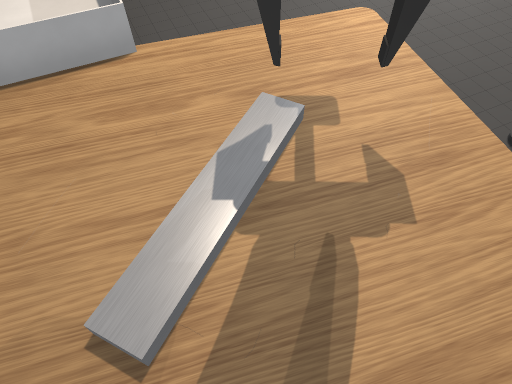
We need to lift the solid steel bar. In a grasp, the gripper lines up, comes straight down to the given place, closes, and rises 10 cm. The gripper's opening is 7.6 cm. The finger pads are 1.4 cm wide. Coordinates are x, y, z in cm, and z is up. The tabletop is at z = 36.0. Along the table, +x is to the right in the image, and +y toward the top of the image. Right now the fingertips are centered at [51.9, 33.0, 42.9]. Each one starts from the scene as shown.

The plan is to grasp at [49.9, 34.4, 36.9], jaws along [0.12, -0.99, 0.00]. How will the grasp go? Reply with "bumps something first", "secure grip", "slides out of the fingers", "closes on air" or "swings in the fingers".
slides out of the fingers

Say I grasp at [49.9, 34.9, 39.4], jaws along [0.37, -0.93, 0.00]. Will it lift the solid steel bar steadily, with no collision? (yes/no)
no
